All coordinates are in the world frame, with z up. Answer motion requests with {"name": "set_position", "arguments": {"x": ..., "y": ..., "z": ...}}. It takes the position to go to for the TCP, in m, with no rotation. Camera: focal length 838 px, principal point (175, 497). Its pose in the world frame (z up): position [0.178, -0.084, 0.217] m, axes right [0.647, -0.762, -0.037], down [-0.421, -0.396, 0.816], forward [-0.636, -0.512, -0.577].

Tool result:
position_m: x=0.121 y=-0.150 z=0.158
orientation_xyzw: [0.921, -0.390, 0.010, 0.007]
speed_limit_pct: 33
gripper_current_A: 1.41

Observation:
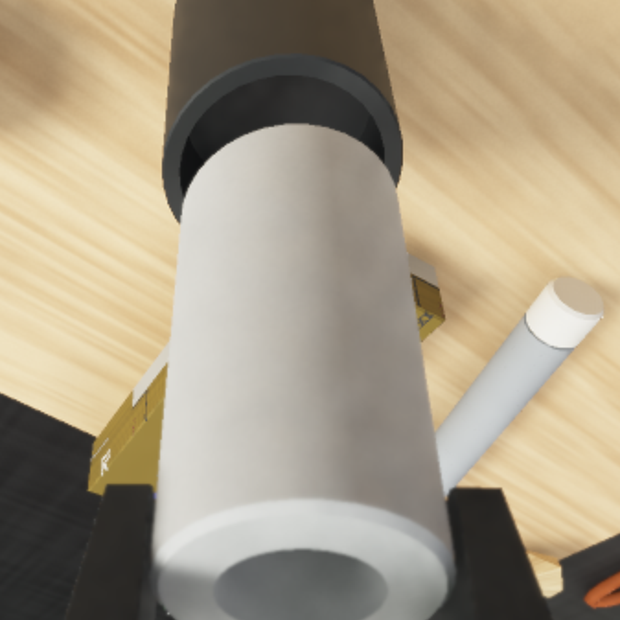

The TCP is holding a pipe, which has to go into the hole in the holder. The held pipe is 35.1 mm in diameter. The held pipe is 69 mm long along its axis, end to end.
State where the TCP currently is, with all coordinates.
x=0.121 y=-0.150 z=0.158
